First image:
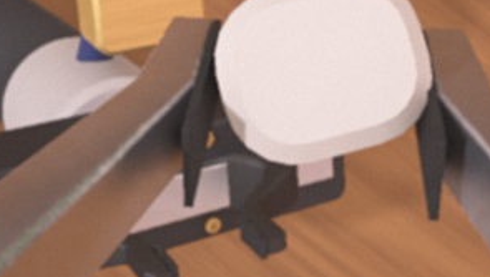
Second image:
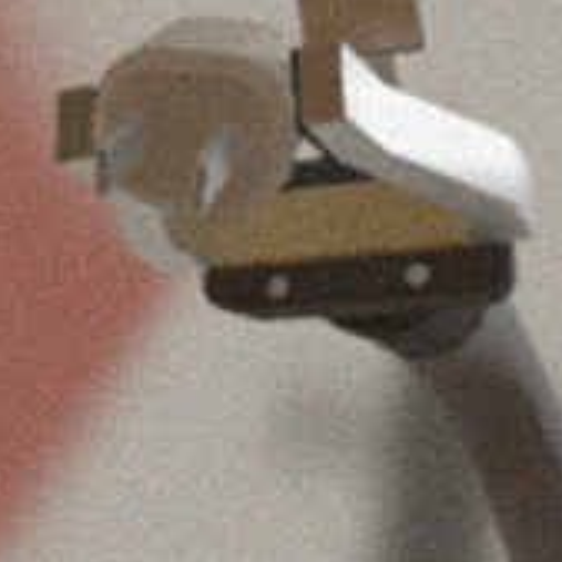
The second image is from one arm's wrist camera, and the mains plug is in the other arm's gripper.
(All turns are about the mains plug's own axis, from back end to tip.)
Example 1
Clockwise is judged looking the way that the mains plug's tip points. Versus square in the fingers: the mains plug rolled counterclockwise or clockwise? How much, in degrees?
18 deg counterclockwise
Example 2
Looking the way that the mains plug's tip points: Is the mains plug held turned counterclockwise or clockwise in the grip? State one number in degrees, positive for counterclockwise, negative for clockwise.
18
